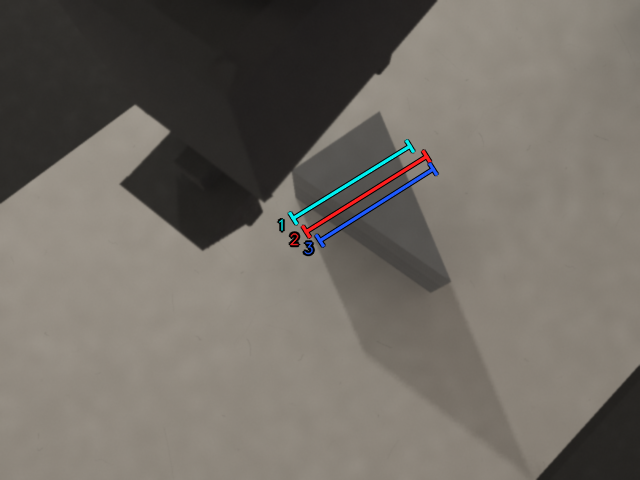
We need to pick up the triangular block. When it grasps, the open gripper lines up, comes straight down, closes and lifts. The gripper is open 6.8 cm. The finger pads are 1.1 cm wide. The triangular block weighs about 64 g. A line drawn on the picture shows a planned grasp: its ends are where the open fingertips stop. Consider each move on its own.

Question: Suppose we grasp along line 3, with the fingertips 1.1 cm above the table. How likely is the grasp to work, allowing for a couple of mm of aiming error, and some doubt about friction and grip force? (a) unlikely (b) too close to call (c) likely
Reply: c

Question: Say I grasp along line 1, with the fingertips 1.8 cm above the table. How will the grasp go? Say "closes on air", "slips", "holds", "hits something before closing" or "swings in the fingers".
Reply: holds
